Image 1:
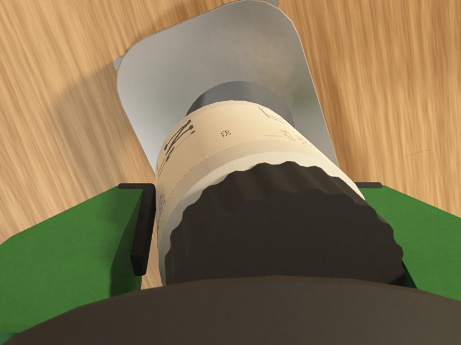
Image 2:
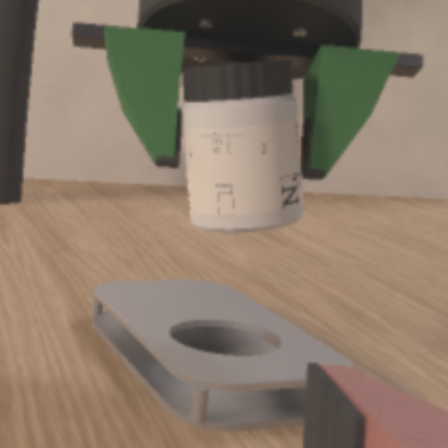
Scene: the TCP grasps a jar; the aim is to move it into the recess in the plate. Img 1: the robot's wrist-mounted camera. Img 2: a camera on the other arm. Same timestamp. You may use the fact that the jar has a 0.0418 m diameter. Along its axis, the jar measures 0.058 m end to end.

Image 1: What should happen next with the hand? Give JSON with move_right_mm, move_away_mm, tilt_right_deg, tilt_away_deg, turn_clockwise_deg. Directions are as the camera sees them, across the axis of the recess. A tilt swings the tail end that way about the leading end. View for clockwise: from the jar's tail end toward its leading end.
{"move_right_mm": 3.2, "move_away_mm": 4.6, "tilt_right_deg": -10, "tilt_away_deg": 0, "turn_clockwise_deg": 0}
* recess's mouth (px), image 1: (238, 138)
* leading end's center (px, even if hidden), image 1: (230, 172)
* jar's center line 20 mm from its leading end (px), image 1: (244, 201)
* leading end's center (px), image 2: (247, 222)
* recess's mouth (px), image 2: (225, 336)
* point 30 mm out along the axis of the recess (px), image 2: (233, 260)
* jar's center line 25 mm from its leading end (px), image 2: (242, 155)
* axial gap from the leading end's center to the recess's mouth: 45.8 mm
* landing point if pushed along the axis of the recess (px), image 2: (235, 341)
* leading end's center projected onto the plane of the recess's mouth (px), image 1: (229, 126)
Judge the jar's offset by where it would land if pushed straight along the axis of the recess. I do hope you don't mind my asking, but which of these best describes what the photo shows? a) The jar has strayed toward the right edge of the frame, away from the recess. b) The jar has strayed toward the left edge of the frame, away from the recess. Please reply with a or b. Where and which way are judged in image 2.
a
